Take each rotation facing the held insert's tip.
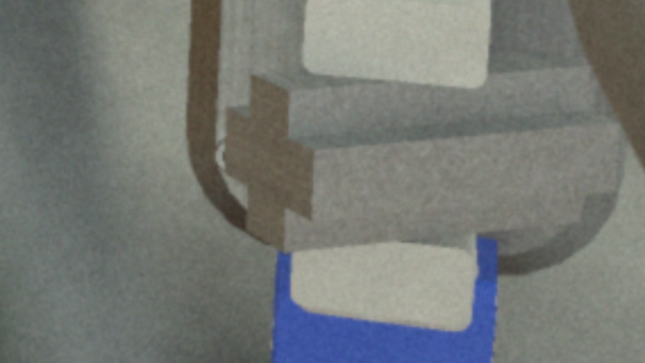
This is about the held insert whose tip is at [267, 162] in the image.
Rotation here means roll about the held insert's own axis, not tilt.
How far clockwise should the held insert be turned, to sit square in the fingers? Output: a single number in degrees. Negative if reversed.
+2
